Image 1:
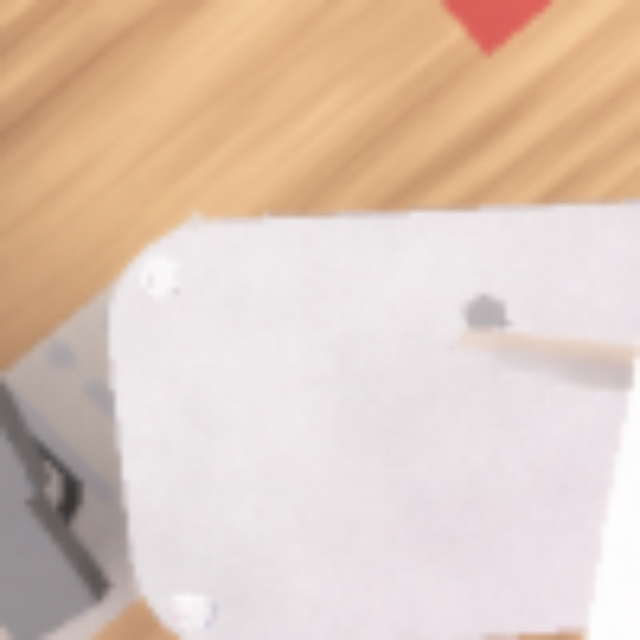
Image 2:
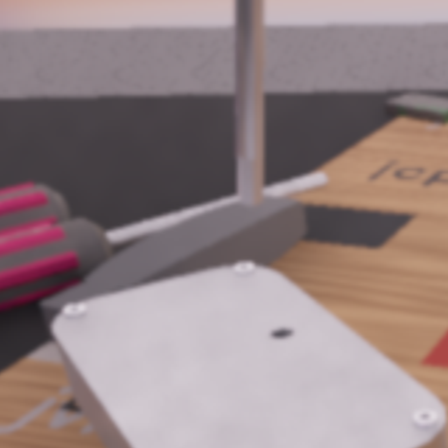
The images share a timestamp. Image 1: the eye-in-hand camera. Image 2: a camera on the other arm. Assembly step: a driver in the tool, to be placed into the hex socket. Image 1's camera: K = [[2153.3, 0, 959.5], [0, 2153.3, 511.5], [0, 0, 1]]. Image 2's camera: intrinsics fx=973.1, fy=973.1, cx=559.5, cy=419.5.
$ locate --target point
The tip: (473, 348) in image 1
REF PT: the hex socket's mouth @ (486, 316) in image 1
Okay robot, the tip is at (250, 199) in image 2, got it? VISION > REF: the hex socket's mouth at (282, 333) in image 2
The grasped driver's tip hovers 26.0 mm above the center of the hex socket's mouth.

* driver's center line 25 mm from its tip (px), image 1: (588, 364)
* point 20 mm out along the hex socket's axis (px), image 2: (265, 233)
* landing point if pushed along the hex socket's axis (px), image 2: (273, 332)
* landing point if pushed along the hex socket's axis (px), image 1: (472, 327)
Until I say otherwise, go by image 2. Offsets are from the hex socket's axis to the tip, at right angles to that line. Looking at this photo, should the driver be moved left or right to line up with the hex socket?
It should be moved right.
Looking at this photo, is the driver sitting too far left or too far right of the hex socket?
It's sitting too far left.
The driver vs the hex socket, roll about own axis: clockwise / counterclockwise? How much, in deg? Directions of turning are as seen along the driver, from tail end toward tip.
Unclear from this view: probably between 16° counterclockwise and 52° counterclockwise. I'd look again from closer, or from another side.
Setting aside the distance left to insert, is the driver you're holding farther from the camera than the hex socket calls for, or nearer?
Farther
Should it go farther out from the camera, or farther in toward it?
Farther in toward the camera, 1.1 mm.
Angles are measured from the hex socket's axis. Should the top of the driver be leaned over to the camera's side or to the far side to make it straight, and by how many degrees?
To the far side, 21 degrees.
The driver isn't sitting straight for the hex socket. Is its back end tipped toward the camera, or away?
Toward
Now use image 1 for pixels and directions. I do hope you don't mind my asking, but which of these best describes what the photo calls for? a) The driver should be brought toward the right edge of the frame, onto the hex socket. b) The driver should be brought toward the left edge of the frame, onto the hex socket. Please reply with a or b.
a
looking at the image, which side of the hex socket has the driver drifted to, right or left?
left
